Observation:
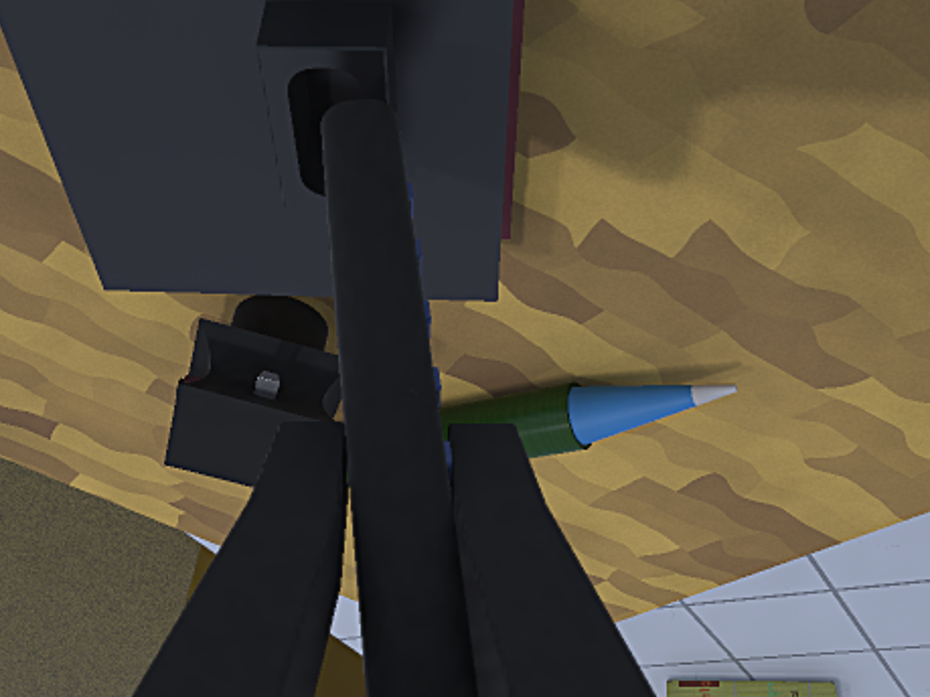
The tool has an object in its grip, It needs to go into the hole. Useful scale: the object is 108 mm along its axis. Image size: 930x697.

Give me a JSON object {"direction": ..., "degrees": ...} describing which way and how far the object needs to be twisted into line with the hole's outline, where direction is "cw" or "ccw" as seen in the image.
{"direction": "ccw", "degrees": 2.5}

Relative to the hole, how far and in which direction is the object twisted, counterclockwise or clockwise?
It's twisted 2.5° clockwise.

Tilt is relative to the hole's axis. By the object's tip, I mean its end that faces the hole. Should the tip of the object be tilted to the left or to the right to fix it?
The tip should be tilted to the right.

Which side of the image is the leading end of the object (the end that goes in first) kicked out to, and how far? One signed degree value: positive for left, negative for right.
9.3°

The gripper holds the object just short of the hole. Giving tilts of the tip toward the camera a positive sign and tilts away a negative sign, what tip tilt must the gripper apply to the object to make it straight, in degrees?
+1.8°

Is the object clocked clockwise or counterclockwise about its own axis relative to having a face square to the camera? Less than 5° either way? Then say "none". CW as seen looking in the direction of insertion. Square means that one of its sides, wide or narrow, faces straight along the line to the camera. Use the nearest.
none

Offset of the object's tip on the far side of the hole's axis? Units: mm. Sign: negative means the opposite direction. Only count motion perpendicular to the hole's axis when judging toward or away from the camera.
-4

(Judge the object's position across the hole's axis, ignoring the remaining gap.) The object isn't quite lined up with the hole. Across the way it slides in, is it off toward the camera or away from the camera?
toward
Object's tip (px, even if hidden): (360, 163)
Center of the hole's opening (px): (330, 136)
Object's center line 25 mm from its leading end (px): (372, 273)
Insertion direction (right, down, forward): [0.08, -0.80, 0.59]
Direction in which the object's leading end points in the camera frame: [-0.09, -0.79, 0.60]
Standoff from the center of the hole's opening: 9 mm
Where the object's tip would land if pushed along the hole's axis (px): (364, 125)
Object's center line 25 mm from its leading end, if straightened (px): (346, 274)
